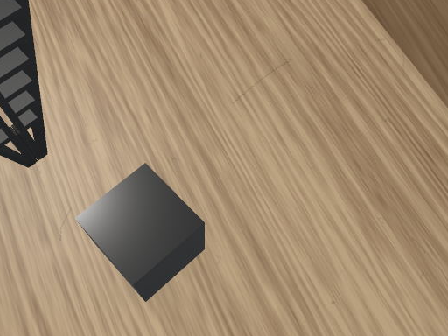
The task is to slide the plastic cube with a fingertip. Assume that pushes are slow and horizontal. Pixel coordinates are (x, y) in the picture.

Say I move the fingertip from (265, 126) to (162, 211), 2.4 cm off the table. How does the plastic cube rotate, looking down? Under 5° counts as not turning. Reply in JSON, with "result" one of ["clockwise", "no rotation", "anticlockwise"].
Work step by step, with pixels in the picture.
In the picture, it goes mostly left.
The center of mass is at (145, 235). Projected to the push's height, it's at (142, 228).
The push's line passes through the center of mass.
Pushing left, through the center of mass, slides it with almost no turn.
Answer: {"result": "no rotation"}
